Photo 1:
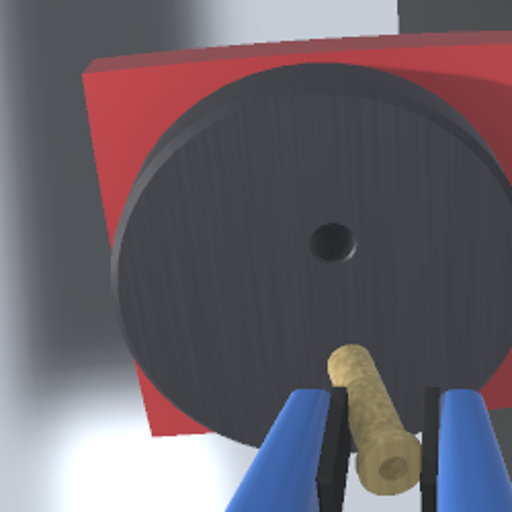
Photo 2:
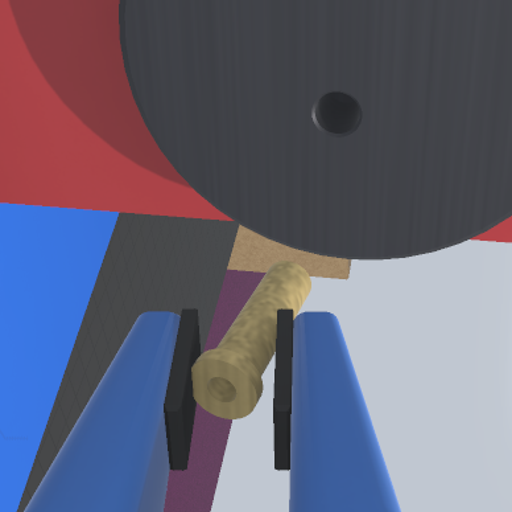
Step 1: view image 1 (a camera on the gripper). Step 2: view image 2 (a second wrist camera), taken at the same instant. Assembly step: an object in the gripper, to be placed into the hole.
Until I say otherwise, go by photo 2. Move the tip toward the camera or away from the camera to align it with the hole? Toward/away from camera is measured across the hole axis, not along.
toward
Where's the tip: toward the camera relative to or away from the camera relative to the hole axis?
away
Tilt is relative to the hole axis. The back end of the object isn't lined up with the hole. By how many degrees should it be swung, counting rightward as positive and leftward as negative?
+9.3°
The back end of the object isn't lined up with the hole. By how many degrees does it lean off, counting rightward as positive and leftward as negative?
-9.3°
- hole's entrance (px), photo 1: [333, 243]
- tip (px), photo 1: [349, 363]
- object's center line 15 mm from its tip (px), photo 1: [376, 429]
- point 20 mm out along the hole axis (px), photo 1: [338, 298]
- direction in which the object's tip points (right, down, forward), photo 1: [-0.31, -0.49, 0.81]
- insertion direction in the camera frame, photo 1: [-0.15, -0.51, 0.84]
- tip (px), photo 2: [289, 281]
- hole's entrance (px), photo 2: [336, 114]
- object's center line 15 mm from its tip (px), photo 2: [247, 348]
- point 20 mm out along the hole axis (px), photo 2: [320, 167]
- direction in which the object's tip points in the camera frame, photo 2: [0.31, -0.49, 0.81]
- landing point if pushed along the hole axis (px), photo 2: [333, 135]
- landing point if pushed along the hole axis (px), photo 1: [335, 223]
